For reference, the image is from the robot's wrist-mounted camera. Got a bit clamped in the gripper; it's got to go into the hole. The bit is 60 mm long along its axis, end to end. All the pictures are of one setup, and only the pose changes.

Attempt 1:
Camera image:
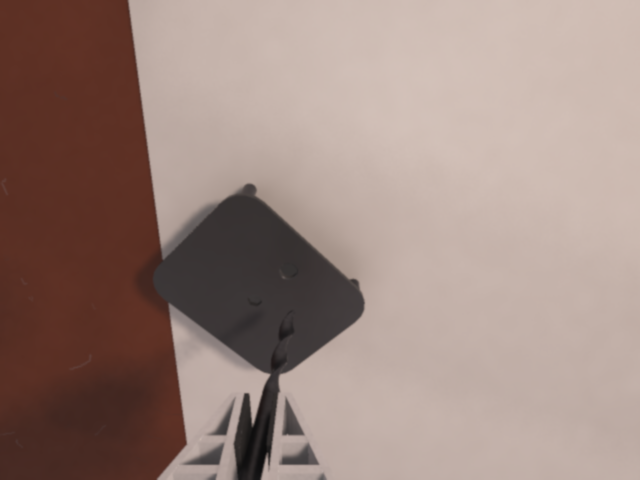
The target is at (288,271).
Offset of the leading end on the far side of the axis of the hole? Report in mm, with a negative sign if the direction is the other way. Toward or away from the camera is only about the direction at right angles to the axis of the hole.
7.5
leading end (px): (290,314)
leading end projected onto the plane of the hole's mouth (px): (294,290)
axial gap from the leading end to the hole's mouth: 14.5 mm

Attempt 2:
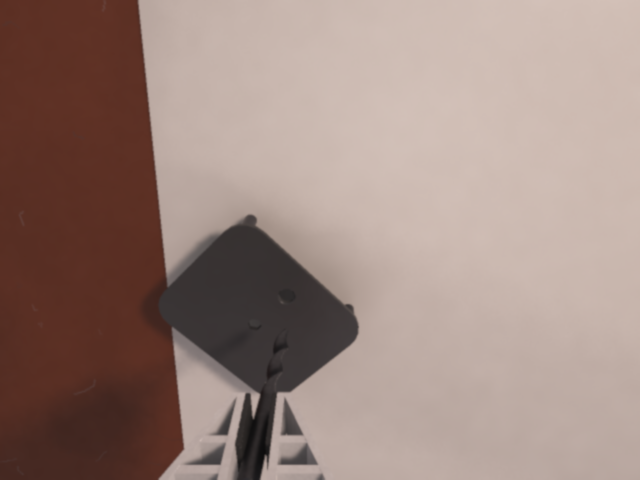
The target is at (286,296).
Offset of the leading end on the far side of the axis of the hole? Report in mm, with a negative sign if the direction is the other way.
3.3
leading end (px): (284,333)
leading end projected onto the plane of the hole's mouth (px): (289,304)
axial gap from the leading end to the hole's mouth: 18.5 mm
